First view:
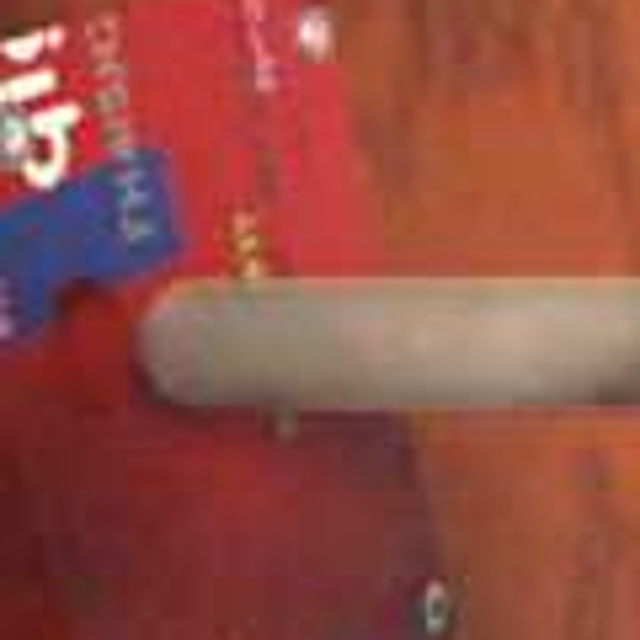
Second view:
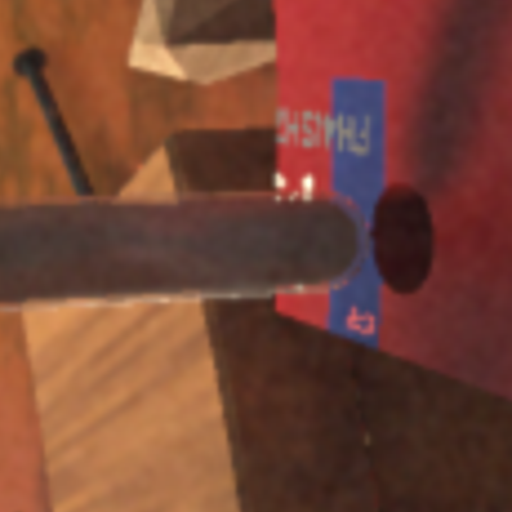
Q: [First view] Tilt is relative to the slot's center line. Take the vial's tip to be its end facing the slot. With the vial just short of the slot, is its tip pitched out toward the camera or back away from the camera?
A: Out toward the camera
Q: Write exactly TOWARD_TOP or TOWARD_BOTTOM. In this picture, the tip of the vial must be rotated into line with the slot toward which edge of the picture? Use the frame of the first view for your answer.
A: TOWARD_BOTTOM
